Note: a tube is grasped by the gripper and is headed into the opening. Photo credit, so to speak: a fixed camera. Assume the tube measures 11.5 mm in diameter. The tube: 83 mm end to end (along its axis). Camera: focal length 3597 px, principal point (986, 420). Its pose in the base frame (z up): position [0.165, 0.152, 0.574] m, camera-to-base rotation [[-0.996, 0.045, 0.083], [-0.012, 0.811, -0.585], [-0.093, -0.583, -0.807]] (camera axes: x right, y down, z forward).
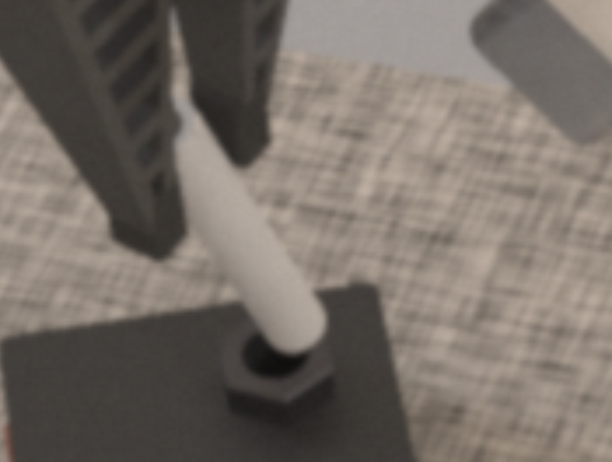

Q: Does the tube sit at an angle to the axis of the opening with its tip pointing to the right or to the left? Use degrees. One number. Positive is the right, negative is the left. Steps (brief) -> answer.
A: Tip at (295, 323)
50 mm back along its center line: (219, 208)
If it were straight, that would be at (273, 141)
The difference has a component of 62.2 px to the left
At about 5.82 px/mm, that's 62.2 / 5.82 = 10.7 mm
Its back end leans asin(10.7 / 50) = 12° that way, so its tip points to the right
Final answer: 12
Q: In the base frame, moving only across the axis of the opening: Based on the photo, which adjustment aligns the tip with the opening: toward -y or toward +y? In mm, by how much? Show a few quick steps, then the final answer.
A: Move to the right ≈ -4.3 mm, along [-0.96, -0.22, -0.17]
Move away from the viewer ≈ 3.5 mm, along [0.22, -0.97, -0.01]
y: -4.3 × -0.22 + 3.5 × -0.97 = -2.4 mm
Final answer: 2.4 mm -y
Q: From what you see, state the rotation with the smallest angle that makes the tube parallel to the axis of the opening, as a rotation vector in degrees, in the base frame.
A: [16, -9, 2]
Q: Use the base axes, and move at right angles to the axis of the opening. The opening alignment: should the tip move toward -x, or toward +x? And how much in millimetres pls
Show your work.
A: Move to the right ≈ -4.3 mm, along [-0.96, -0.22, -0.17]
Move away from the viewer ≈ 3.5 mm, along [0.22, -0.97, -0.01]
x: -4.3 × -0.96 + 3.5 × 0.22 = 4.9 mm
Final answer: 4.9 mm +x
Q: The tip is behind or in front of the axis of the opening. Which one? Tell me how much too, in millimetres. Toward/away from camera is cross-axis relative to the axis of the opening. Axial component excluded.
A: 3.5 mm in front
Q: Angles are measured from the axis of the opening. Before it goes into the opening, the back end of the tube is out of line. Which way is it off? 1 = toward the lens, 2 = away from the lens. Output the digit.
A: 1
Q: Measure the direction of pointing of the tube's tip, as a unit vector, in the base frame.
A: [0.01, -0.24, -0.97]
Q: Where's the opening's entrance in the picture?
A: (275, 353)
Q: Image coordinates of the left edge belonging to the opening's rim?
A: (241, 357)
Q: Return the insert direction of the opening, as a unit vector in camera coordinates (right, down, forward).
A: [-0.07, 0.62, 0.78]
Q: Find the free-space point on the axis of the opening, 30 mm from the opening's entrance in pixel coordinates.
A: (262, 249)
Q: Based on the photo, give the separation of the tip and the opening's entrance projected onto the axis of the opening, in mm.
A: 12.3
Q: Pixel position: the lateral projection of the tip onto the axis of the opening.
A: (270, 311)
